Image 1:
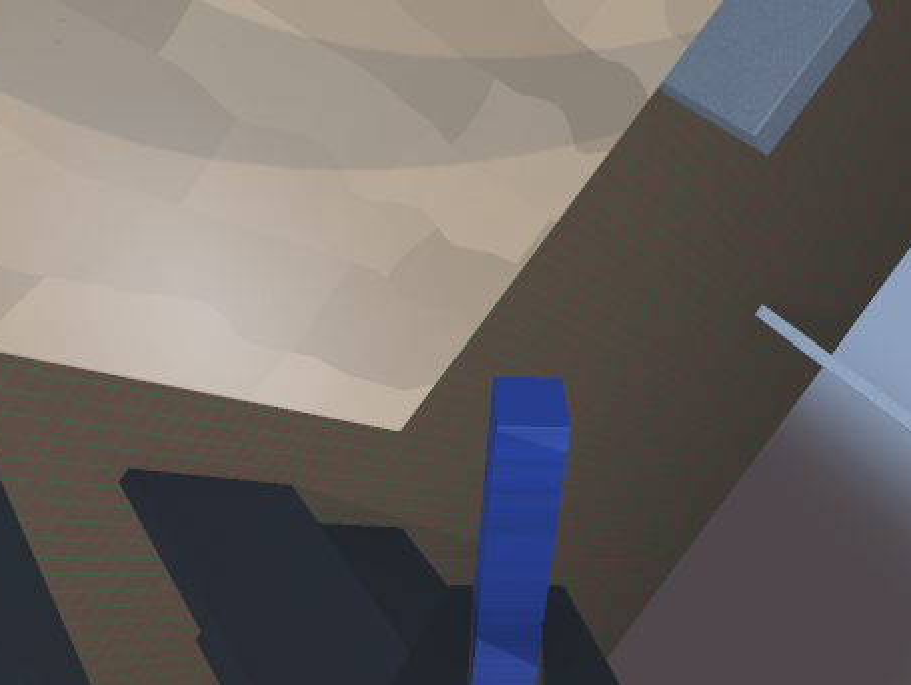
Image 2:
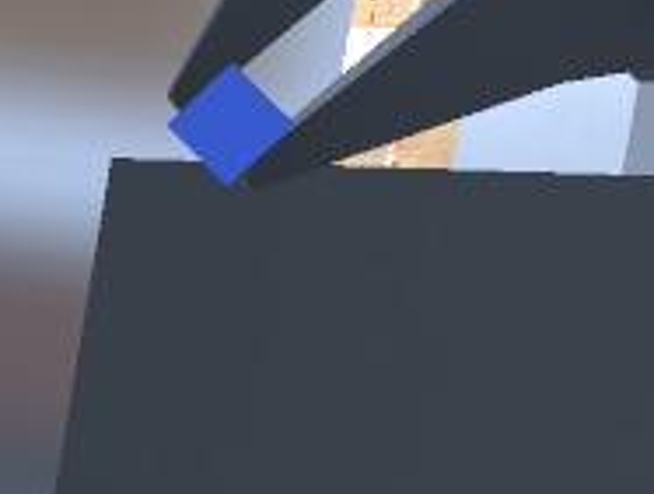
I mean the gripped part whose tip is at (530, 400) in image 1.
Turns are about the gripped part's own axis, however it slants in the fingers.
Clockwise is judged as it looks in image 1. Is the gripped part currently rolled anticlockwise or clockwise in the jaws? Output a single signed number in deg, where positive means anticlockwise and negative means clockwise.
4
